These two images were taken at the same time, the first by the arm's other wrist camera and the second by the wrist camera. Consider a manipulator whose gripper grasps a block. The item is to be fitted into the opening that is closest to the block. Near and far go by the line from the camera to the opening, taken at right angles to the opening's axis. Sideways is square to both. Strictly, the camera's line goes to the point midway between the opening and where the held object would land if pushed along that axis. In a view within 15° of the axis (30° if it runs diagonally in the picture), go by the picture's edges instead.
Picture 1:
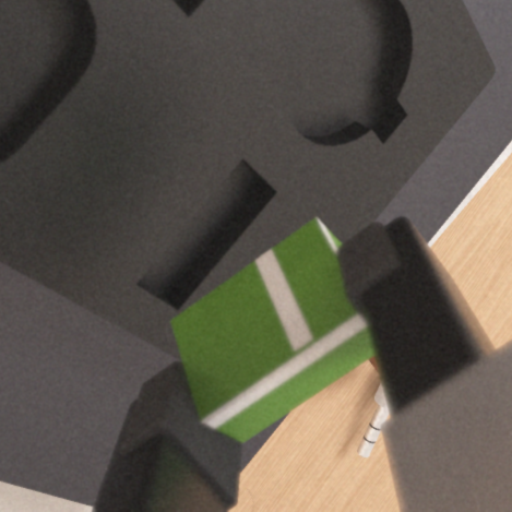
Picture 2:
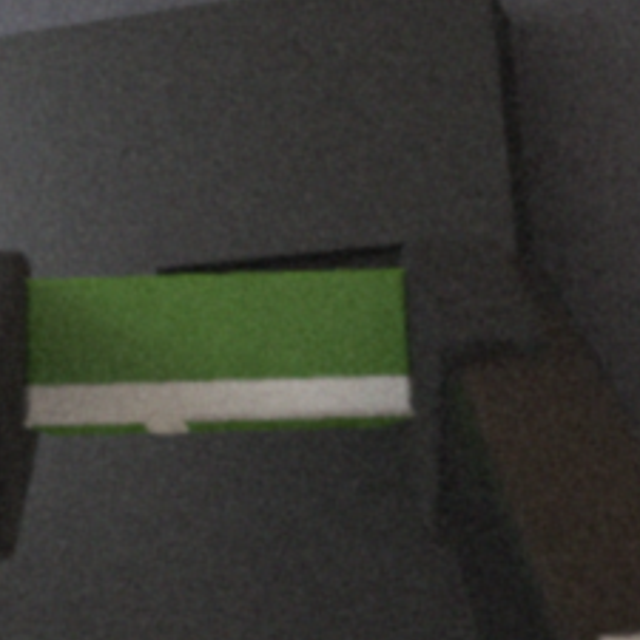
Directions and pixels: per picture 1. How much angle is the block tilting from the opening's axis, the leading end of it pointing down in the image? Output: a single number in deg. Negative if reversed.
-19
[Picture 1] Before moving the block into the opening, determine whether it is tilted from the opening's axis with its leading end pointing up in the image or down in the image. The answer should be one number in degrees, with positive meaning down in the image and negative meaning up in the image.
-19
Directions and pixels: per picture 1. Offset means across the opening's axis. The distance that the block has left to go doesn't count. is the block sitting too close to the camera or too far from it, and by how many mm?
too close to the camera, 9.3 mm
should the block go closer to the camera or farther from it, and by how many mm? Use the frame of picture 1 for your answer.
farther from the camera, 9.3 mm
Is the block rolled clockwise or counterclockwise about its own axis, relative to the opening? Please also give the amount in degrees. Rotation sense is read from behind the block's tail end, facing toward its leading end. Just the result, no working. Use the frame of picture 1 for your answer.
Clockwise, 1°
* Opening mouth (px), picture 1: [209, 236]
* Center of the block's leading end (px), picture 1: [259, 282]
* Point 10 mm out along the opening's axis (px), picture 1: [232, 256]
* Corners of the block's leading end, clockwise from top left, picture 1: [173, 318], [314, 218], [342, 248], [209, 341]
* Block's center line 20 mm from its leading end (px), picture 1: [293, 363]
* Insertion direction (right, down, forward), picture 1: [-0.59, -0.43, 0.68]
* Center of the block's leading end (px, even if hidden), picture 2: [218, 368]
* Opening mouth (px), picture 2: [293, 313]
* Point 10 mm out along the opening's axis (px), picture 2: [270, 303]
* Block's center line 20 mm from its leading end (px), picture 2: [218, 350]
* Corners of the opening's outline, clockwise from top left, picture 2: [156, 268], [432, 239], [443, 363], [159, 384]
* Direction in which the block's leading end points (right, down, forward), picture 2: [-0.01, 0.27, 0.96]
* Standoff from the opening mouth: 29.5 mm
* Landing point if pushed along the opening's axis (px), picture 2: [296, 388]
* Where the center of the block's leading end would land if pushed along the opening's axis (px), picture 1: [185, 217]
